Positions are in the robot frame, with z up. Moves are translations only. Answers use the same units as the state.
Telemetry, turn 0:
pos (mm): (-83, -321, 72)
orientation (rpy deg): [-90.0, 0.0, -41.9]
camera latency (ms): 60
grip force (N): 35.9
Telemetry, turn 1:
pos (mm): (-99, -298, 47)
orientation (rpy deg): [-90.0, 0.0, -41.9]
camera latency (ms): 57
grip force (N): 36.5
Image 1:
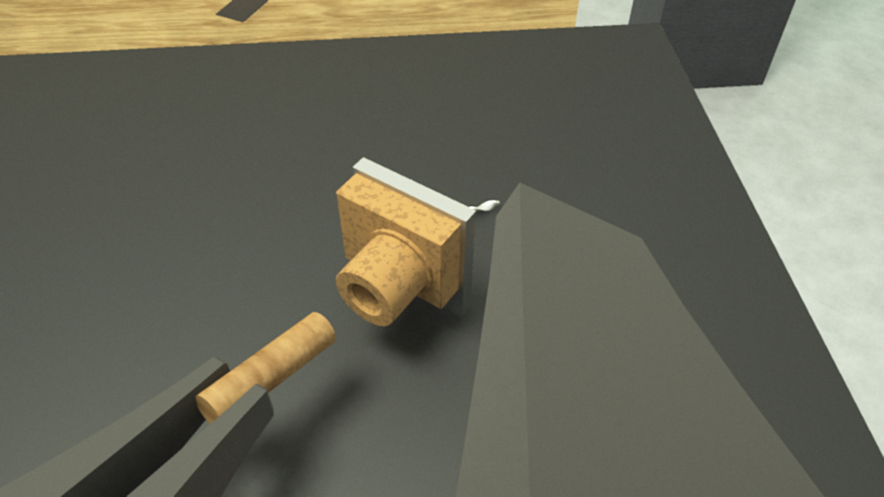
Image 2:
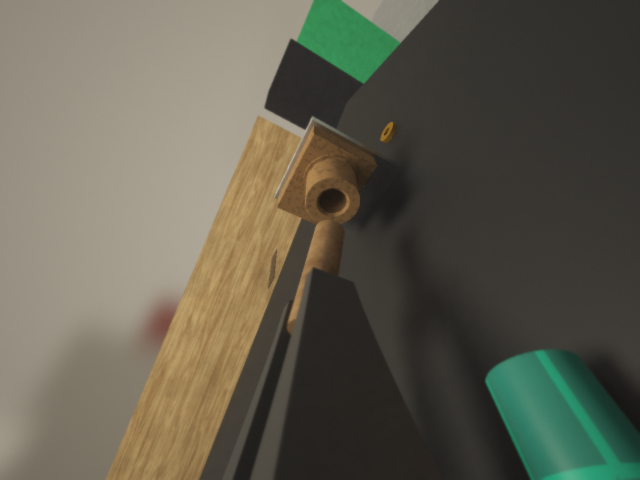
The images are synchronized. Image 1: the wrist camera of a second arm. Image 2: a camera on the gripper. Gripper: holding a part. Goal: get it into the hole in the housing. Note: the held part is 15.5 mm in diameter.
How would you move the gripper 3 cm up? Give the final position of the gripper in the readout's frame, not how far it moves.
(-99, -298, 77)
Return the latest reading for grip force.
36.5 N
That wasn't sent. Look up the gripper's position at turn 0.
(-83, -321, 72)
